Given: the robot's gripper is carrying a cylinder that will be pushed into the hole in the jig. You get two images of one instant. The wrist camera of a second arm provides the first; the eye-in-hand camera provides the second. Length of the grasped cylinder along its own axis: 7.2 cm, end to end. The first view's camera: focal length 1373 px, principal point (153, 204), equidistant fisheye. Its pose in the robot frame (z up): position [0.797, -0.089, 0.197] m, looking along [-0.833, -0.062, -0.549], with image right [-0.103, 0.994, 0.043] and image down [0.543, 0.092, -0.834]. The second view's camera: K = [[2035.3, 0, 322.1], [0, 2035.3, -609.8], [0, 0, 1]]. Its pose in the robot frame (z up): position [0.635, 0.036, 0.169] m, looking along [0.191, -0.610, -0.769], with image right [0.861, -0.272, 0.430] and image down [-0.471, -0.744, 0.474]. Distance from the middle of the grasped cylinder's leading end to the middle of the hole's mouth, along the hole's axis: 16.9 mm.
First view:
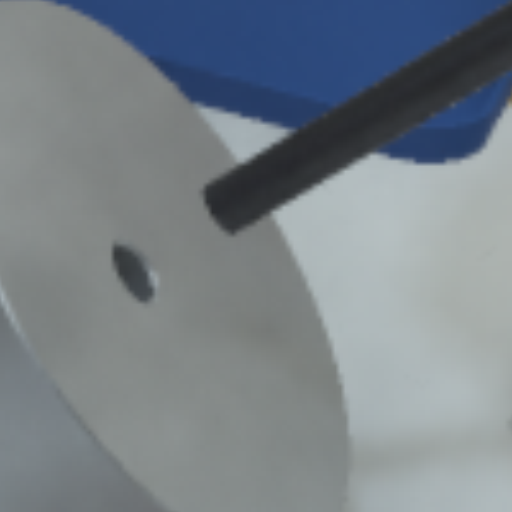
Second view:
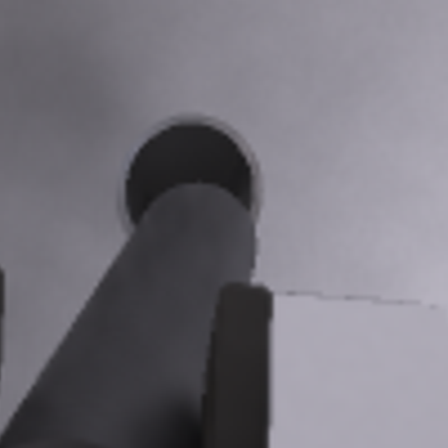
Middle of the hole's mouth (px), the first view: (135, 271)
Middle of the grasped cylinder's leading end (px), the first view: (217, 211)
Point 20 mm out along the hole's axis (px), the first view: (239, 208)
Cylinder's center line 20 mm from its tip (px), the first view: (330, 143)
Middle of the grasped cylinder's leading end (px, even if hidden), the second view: (196, 246)
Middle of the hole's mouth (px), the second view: (189, 191)
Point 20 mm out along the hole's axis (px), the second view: (195, 232)
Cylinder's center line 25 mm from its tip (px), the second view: (166, 315)
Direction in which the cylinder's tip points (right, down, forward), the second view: [0.01, 0.25, 0.97]
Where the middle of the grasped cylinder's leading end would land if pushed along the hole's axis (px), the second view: (191, 210)
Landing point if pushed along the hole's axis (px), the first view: (130, 264)

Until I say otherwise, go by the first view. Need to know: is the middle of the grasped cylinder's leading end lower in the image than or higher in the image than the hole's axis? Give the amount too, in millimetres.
1.4 mm higher

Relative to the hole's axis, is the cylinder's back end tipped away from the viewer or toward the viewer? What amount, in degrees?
5° away

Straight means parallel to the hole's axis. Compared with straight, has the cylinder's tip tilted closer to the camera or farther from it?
Closer to the camera.

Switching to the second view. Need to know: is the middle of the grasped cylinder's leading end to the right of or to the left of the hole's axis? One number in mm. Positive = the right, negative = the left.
0.2

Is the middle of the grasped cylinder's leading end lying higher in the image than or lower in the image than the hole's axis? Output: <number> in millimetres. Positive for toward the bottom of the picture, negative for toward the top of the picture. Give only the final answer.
1.4
